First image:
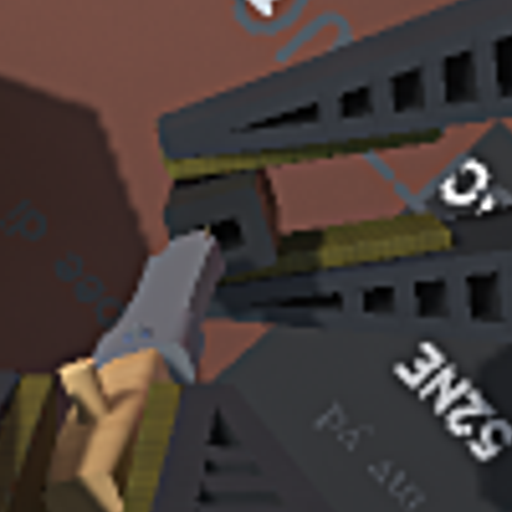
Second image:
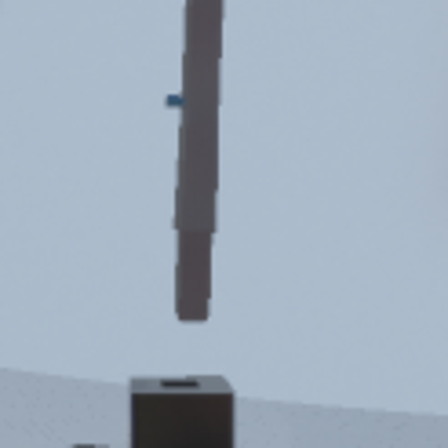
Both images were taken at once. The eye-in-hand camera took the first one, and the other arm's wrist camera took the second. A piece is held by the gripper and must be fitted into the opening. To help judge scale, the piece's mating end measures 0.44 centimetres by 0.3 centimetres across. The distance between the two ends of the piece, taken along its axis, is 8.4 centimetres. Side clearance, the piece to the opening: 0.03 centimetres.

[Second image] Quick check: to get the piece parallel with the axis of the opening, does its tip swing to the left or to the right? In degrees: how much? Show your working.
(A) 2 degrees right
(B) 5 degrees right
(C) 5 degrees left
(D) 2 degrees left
Tip at (191, 321)
30 mm back along its center line: (203, 15)
If it were straight, that would be at (192, 14)
The difference has a component of 11.3 px to the right
At about 10.16 px/mm, that's 11.3 / 10.16 = 1.1 mm
Its rear end leans asin(1.1 / 30) = 2° that way, so its tip points to the left
Answer: A
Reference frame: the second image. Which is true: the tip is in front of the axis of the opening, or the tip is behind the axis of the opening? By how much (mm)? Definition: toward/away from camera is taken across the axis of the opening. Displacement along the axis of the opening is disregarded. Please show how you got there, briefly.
The second image: tip at (191, 321), opening at (180, 384)
The first image: tip at (194, 244), opening at (219, 237)
Let g be the gap along the axis, d the offset away from the second image's camera, and s the offset to the right in the second image
s ≈ 1.1 mm
In the second image it looks 6.2 mm out along the axis: 0.99 g + 0.15 d = 6.2
In the first image it looks -2.5 mm across the axis (right is positive): -0.92 d - 0.4 s = -2.5
Solving: g = 5.9 mm, d = 2.2 mm
Answer: behind, 2.2 mm
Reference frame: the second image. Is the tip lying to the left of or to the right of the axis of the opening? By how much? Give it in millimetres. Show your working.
Tip at (191, 321), opening at (180, 384)
Gap along the axis ≈ 5.9 mm
Pushed straight in, it lands at (191, 380)
Its miss has a component of 11.6 px to the right
Scale that way ≈ 10.4 px/mm
Offset = 11.6 / 10.4 = 1.1 mm
Answer: right, 1.1 mm
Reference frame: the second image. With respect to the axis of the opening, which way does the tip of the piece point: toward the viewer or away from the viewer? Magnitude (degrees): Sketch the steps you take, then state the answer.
If it were straight, the piece would be seen about 84° from end-on
It's seen about 85° from end-on
Its rear end leans 85 - 84 = 1° away from the viewer, so its tip points toward the viewer
Answer: toward, 1 degree
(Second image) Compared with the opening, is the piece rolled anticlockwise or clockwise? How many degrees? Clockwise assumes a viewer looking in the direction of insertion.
Can't tell exactly from this view: somewhere between 21 degrees clockwise and 10 degrees anticlockwise. A closer look or another angle would help.
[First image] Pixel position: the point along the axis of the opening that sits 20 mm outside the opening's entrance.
(210, 283)
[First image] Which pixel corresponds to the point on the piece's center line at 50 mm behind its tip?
(142, 370)
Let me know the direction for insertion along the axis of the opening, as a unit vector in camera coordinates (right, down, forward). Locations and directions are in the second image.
[0.00, 0.99, -0.17]
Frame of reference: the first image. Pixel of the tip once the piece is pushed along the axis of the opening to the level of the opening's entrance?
(197, 232)
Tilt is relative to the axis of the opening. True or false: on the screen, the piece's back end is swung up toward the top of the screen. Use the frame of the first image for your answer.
True
